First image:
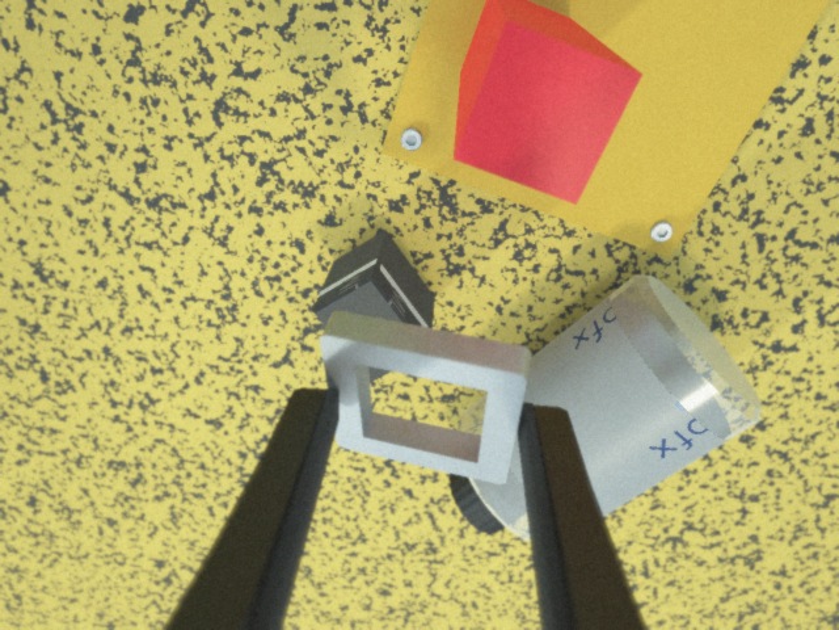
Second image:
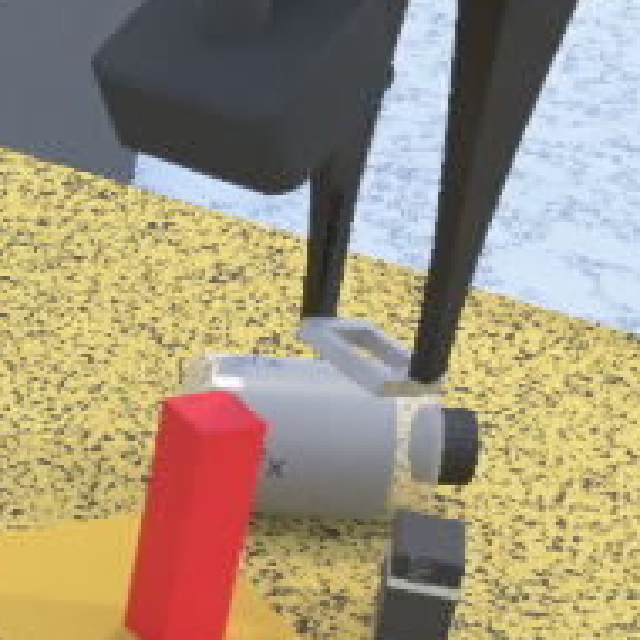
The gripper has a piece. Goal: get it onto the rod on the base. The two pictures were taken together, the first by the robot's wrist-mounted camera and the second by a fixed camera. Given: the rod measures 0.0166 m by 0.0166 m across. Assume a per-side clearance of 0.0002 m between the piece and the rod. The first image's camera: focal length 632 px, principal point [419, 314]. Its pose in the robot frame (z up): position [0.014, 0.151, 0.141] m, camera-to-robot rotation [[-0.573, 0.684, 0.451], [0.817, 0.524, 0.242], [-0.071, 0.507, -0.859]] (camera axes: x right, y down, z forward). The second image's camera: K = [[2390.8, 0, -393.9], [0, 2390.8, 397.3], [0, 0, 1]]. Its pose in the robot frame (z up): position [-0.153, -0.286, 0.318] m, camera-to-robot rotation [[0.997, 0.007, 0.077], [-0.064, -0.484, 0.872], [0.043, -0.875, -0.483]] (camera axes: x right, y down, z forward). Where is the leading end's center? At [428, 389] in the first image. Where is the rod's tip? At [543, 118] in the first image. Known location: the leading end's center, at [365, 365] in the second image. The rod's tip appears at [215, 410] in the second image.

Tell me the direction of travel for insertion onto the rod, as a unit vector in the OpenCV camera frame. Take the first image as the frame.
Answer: [0.07, -0.51, 0.86]

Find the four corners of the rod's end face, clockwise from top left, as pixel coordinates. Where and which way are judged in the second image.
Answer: [163, 398], [226, 389], [267, 423], [202, 433]

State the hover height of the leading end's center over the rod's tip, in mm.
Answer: 6.6 mm

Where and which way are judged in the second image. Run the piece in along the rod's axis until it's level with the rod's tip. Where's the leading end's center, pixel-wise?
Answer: [359, 391]

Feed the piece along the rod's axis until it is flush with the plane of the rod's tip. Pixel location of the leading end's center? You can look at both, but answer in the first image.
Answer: [430, 361]

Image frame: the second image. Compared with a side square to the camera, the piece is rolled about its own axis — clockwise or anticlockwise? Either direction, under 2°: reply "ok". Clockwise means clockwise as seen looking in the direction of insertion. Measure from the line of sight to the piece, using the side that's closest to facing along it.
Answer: clockwise

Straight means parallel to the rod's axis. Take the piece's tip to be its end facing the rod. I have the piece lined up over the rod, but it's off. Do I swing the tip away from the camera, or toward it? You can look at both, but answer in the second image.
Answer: Away from the camera.

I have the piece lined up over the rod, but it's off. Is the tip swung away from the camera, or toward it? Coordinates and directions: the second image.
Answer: Toward the camera.

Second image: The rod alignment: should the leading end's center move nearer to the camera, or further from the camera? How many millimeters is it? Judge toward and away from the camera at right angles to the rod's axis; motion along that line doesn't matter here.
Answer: nearer, 23.1 mm

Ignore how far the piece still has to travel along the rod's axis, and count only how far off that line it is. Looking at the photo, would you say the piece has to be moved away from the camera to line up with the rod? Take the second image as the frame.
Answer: No

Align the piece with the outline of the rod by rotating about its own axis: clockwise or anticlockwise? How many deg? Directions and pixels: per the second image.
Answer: clockwise, 16°

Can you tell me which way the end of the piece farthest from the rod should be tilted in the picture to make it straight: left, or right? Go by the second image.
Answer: Left

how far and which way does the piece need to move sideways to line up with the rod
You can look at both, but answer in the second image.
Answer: 29.8 mm left
